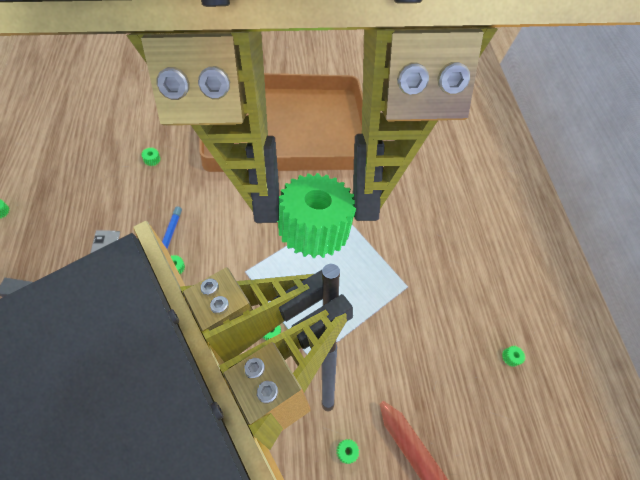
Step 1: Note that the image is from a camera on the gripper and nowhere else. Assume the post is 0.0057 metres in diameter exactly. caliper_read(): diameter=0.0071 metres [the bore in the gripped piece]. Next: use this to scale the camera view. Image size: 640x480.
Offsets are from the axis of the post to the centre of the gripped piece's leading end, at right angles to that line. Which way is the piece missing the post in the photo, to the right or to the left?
It's missing it to the left.
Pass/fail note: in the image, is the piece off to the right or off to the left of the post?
Off to the left
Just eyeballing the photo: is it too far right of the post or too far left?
It's too far left.
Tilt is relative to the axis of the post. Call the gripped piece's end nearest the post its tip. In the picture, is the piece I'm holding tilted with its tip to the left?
Yes
